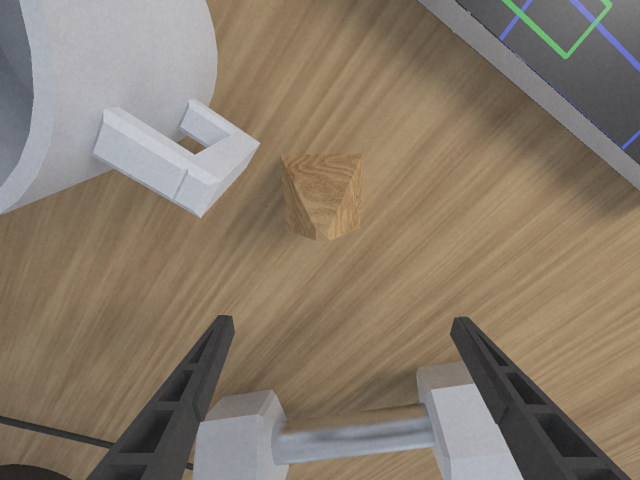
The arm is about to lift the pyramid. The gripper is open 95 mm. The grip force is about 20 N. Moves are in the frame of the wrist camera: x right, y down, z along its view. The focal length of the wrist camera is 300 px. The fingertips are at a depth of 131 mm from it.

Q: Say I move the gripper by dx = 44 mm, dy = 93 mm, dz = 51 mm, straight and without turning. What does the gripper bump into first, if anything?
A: The dumbbell
